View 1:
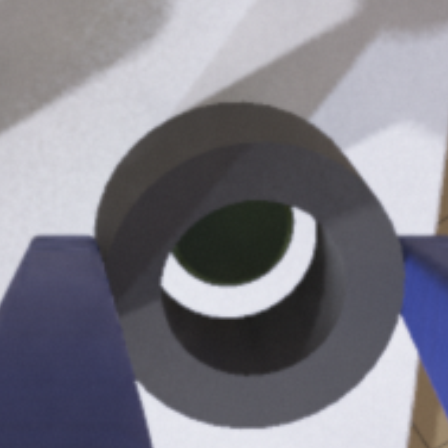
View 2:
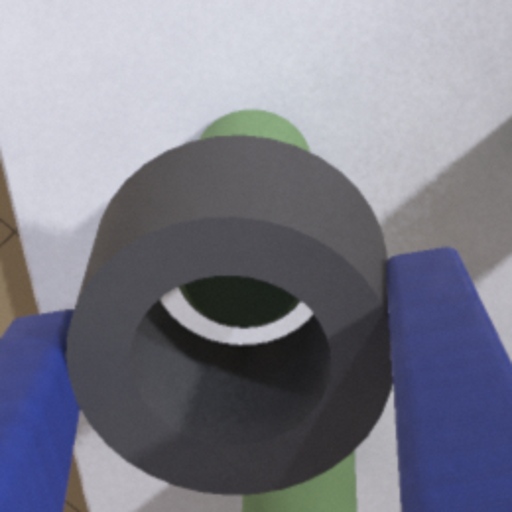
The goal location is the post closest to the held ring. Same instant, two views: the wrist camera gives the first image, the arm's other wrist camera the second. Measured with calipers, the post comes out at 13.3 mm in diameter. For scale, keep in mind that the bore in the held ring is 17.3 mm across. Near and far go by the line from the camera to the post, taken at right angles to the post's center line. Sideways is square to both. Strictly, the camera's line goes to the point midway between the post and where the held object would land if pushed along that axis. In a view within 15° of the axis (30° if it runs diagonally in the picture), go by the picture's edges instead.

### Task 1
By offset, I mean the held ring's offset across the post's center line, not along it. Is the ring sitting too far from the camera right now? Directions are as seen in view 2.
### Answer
No
